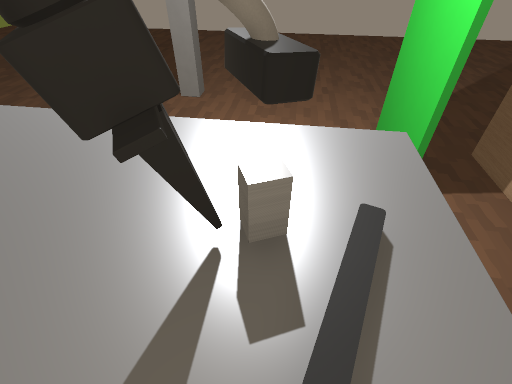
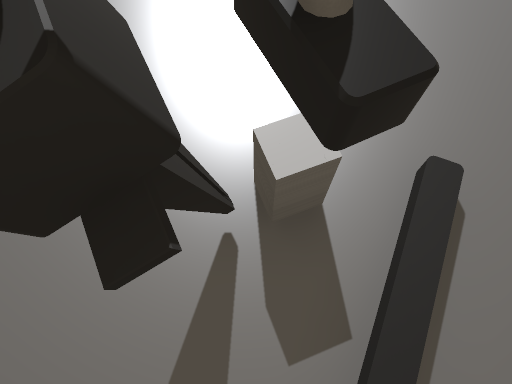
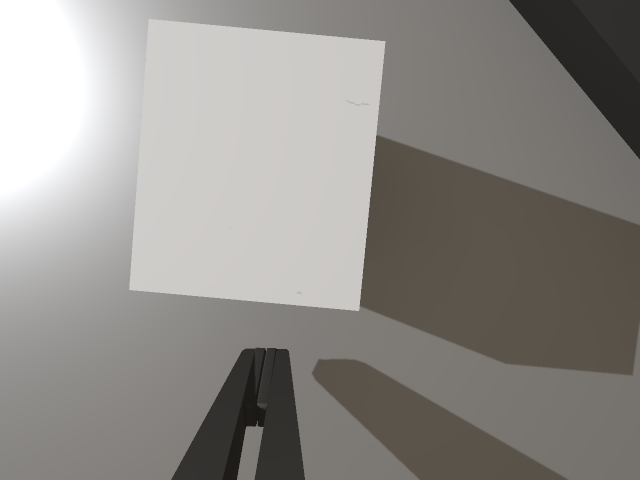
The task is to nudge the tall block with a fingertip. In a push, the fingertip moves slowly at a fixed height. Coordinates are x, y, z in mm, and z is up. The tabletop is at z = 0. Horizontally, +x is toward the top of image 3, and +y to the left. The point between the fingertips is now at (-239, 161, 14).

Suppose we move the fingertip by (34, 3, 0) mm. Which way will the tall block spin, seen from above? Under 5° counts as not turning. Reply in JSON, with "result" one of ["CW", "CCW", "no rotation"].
{"result": "CW"}
